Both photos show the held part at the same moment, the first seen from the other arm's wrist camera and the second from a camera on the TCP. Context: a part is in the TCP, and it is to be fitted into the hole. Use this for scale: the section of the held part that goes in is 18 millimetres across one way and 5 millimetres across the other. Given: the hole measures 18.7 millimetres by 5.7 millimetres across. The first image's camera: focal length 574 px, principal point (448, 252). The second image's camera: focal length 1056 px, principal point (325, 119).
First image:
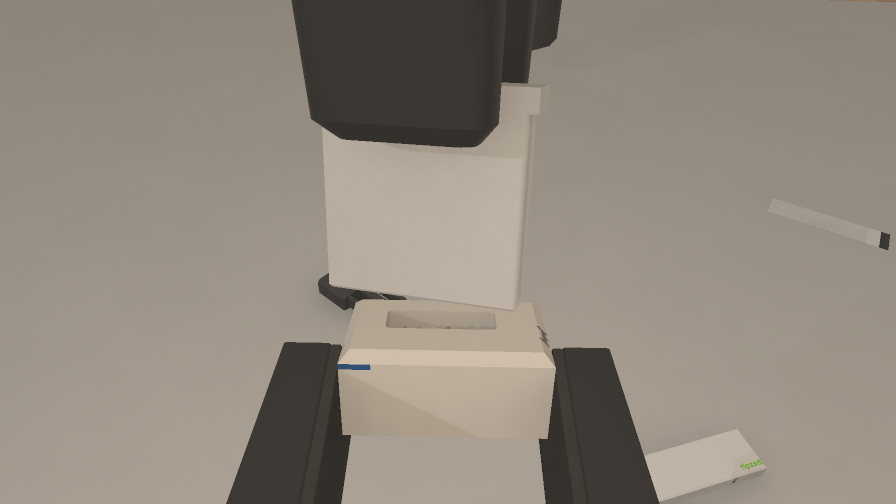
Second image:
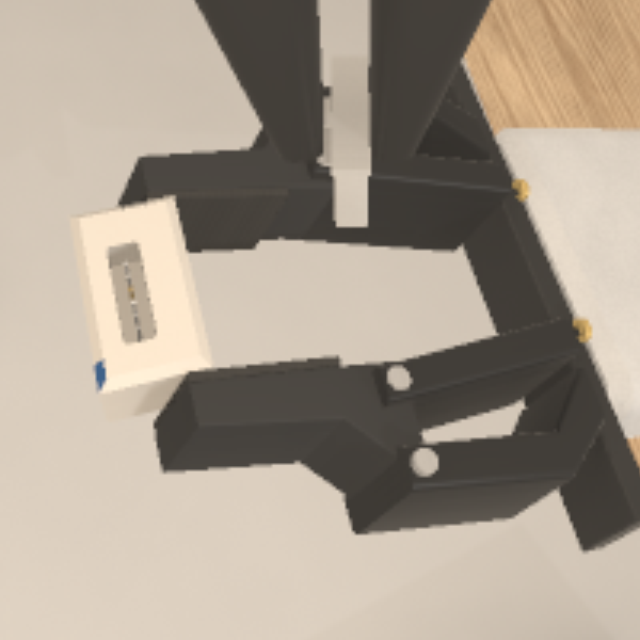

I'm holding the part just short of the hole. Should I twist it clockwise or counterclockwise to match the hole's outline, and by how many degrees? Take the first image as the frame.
Counterclockwise, 16 degrees.
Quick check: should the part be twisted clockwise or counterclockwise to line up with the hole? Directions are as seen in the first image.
counterclockwise
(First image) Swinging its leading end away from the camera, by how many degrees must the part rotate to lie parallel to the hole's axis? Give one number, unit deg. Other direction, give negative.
+6
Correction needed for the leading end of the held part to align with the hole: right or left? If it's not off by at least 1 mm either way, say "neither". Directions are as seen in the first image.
right
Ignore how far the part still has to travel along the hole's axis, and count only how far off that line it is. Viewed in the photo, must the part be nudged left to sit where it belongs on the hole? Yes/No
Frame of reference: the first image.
No
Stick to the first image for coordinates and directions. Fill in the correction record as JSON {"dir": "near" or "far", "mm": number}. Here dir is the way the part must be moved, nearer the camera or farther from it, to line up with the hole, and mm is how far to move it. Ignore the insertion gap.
{"dir": "far", "mm": 37}
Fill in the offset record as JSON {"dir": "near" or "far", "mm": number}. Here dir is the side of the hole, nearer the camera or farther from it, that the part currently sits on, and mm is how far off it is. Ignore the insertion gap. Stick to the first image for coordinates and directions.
{"dir": "near", "mm": 37}
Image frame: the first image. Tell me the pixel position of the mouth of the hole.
(441, 319)
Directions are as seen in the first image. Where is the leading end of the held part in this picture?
(426, 289)
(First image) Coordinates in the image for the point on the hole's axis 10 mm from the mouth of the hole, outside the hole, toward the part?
(442, 267)
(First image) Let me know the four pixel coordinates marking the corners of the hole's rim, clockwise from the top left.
(388, 310), (494, 312), (497, 329), (385, 327)
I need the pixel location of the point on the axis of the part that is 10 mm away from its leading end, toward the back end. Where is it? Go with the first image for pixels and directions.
(427, 186)
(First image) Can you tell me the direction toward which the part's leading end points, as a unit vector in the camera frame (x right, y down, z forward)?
[-0.03, 0.94, 0.33]
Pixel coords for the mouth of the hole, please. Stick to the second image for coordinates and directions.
(131, 291)
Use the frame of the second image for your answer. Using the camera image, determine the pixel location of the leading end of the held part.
(350, 177)
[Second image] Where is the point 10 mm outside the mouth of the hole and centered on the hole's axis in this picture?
(126, 265)
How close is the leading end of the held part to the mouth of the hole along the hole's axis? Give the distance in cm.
2.6 cm
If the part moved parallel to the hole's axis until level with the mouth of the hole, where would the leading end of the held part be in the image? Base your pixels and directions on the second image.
(337, 252)
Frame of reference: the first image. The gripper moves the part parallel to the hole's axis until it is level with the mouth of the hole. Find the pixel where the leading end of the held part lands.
(425, 489)
